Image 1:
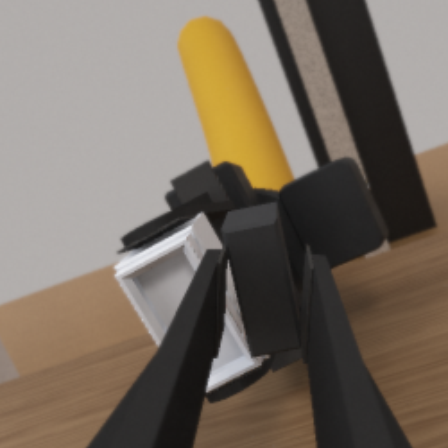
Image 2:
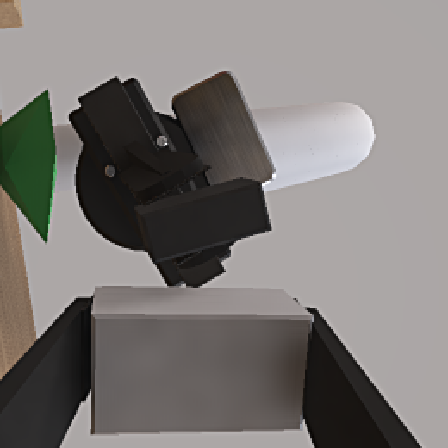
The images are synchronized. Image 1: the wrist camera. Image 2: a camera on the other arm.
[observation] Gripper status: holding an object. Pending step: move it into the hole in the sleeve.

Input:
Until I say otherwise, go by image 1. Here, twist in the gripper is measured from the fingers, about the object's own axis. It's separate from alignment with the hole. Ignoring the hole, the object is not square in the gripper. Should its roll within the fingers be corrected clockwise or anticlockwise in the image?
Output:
Clockwise

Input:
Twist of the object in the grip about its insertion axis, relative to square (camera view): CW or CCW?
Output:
CCW

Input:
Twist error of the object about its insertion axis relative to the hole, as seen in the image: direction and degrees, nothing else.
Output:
clockwise 17°

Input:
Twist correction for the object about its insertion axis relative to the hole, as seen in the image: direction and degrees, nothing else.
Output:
counterclockwise 17°

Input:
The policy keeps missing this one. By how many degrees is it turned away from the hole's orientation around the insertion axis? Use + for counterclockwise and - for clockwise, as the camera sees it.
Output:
-17°

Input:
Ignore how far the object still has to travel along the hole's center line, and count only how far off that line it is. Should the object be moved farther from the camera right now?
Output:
Yes

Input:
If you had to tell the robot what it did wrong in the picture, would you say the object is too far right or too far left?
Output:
I'd say it's too far right.
